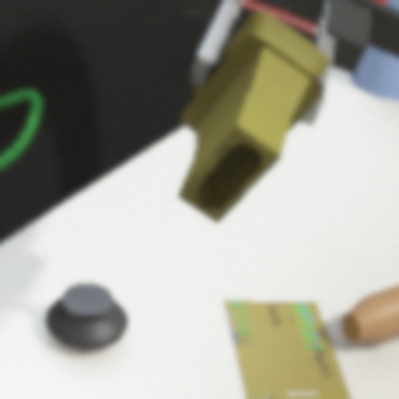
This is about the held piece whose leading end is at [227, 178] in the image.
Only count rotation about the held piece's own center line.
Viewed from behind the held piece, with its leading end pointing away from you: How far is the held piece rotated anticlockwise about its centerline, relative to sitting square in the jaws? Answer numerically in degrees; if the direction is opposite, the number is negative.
16
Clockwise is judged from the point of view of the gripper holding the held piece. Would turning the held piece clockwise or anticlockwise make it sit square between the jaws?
Clockwise
